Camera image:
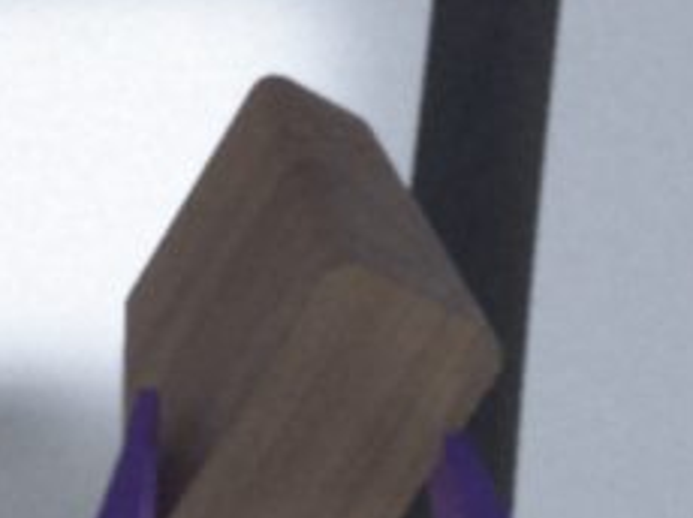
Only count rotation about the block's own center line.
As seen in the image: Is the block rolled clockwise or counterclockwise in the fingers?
clockwise
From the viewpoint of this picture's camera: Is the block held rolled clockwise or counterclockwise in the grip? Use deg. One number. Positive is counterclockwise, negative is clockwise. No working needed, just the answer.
-30
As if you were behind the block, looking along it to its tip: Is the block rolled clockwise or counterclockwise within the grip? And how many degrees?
clockwise, 30 deg
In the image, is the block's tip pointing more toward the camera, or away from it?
away
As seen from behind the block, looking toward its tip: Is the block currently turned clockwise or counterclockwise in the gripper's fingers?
clockwise
